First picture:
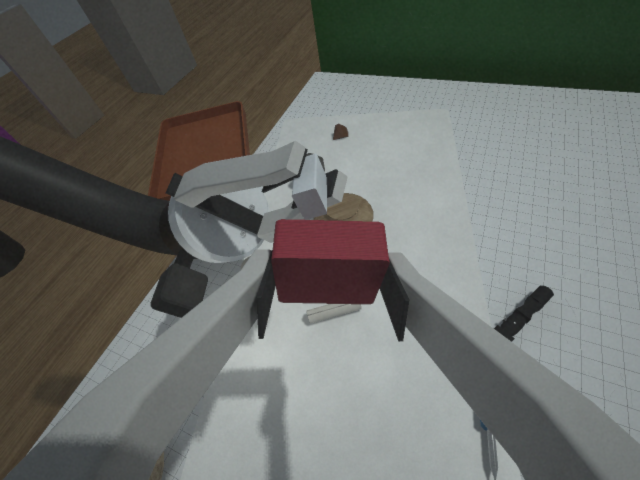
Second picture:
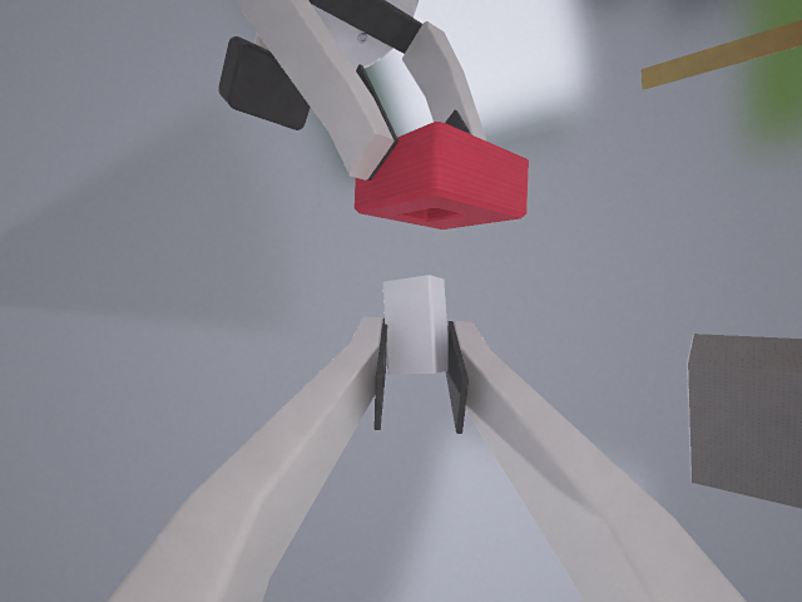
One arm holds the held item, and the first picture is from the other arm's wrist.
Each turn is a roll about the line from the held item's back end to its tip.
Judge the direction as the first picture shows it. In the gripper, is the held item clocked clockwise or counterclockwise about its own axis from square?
clockwise
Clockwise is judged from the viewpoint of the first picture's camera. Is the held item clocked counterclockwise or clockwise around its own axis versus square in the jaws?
clockwise
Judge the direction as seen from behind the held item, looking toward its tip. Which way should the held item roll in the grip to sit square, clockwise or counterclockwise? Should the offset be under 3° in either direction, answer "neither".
clockwise
